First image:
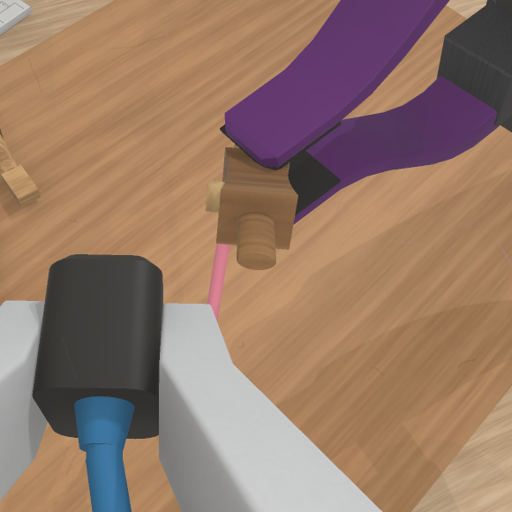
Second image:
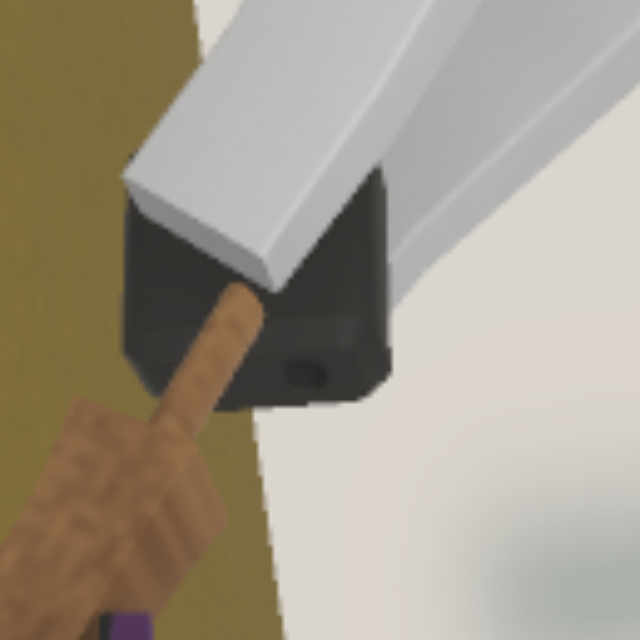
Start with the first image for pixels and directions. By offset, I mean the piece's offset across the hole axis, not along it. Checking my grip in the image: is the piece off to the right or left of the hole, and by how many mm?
Right, 22.7 mm

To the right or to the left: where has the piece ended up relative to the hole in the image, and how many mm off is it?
To the right, 22.7 mm

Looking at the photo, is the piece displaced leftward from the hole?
No

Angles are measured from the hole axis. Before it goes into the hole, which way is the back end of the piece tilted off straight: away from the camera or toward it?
The back end is tilted 27.6° away from the camera.

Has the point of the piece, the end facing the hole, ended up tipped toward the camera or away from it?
Toward the camera

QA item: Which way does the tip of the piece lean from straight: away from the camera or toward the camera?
The tip leans 27.6° toward the camera.

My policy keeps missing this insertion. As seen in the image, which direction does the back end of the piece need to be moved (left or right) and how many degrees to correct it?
Left, 5.0 degrees

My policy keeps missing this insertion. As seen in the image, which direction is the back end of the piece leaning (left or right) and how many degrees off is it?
Right, 5.0 degrees

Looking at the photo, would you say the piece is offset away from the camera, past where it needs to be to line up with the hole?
Yes

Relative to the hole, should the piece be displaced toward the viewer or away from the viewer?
Toward the viewer

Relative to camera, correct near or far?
Near
